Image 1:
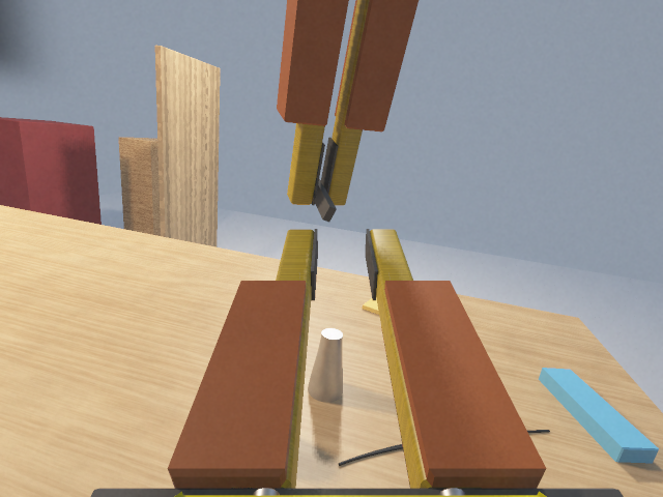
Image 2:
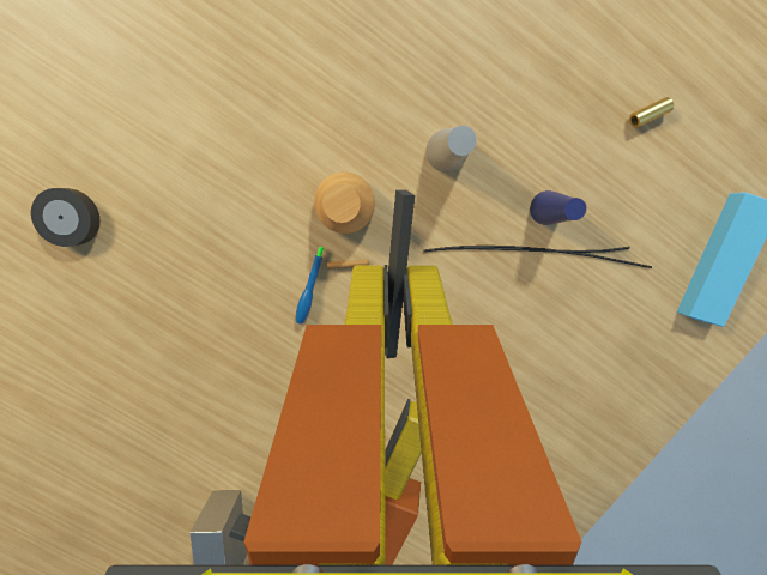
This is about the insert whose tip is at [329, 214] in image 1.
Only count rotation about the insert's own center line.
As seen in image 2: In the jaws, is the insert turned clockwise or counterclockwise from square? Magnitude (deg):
Counterclockwise, 18°

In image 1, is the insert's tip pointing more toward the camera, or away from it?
Toward

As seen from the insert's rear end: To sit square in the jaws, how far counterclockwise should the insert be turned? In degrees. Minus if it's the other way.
-18
